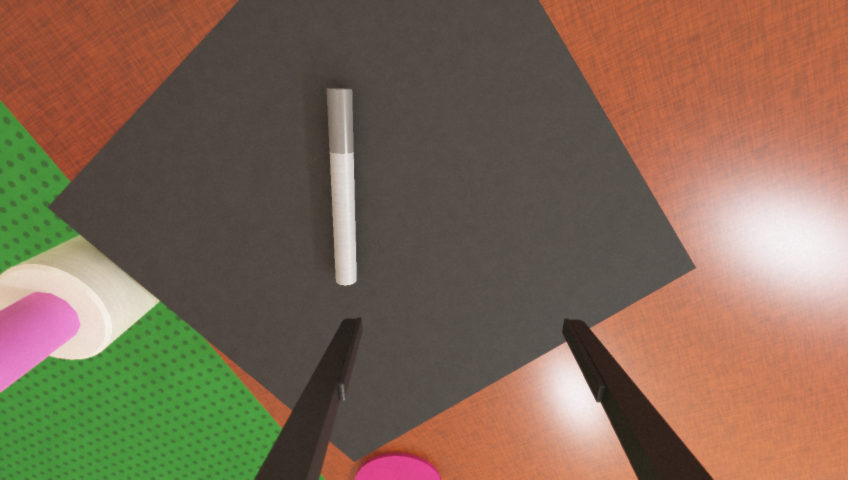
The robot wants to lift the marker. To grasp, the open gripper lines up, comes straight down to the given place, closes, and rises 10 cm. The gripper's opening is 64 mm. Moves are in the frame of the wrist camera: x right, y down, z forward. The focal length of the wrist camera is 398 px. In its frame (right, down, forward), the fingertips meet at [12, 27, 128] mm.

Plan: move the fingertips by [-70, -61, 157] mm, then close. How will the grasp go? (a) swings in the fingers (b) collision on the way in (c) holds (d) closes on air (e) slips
c

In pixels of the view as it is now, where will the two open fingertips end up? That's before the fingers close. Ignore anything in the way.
[298, 192] and [388, 192]

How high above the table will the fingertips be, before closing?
7 mm

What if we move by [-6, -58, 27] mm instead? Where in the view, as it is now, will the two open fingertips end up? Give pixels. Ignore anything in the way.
[357, 160] and [522, 160]

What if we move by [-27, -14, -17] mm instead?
[254, 287] and [484, 288]
